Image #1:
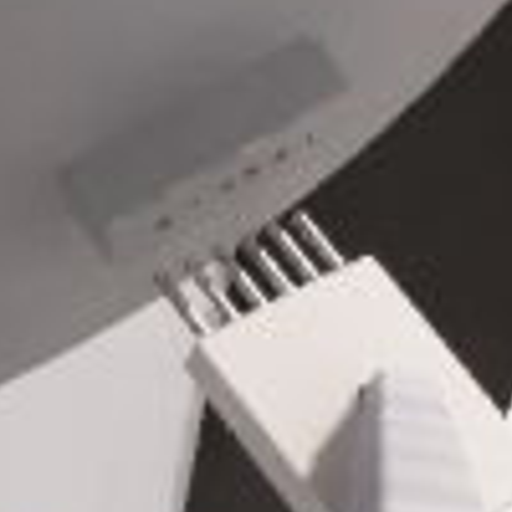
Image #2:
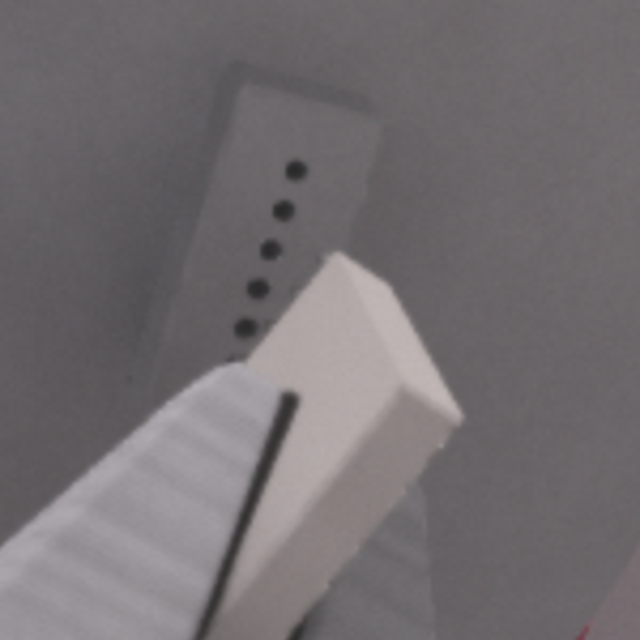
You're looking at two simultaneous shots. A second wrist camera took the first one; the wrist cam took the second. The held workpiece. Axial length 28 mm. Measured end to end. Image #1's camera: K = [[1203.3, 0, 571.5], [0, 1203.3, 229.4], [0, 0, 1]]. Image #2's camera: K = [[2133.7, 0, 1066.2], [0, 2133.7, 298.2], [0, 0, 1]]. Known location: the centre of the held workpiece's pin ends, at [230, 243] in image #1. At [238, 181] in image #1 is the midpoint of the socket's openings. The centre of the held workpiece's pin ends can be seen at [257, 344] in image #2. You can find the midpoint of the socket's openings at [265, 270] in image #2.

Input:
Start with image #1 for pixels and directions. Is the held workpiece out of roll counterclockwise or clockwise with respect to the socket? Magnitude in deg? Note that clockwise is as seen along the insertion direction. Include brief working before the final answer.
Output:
Across its leading end, its midline runs from [153, 276] to [299, 213]
Matched to the socket, that would run from [150, 292] to [305, 196]
So it's rolled about 21° clockwise
Answer: 21 degrees clockwise
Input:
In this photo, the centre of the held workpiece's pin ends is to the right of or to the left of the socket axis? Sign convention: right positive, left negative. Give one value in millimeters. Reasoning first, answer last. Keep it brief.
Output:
Leading end at [230, 243], socket at [238, 181]
Gap along the axis ≈ 4.0 mm
Pushed straight in, it lands at [199, 202]
Its miss has a component of 43.2 px left
Scale that way ≈ 13.57 px/mm
Offset = 43.2 / 13.57 = 3.2 mm
Answer: -3.2
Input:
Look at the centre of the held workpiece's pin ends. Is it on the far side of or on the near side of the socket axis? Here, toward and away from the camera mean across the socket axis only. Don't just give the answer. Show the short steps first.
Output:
Image #1: leading end at [230, 243], socket at [238, 181]
Image #2: leading end at [257, 344], socket at [265, 270]
Let g be the gap along the axis, d the offset away from image #1's camera, and s the offset to the right in image #1
s ≈ -3.2 mm
In image #1 it looks 3.4 mm out along the axis: 0.94 g + 0.34 d + 0.01 s = 3.4
In image #2 it looks -2.2 mm across the axis (right is positive): 0.9 d + 0.44 s = -2.2
Solving: g = 4.0 mm, d = -0.9 mm
Answer: near side
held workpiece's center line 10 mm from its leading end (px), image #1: [311, 345]
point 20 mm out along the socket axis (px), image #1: [396, 387]
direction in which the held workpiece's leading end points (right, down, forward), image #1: [-0.64, -0.74, 0.18]
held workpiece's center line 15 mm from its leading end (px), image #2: [290, 436]
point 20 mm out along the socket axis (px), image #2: [326, 392]
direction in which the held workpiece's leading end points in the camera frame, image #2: [-0.44, -0.31, 0.85]
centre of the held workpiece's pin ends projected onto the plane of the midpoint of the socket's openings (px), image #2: [246, 321]
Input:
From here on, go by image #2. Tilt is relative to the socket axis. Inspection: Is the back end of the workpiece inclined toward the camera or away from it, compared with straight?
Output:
The back end is inclined 2° toward the camera.
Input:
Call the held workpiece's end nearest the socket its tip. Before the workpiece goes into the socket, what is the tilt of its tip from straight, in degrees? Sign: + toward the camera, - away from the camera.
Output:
-2°
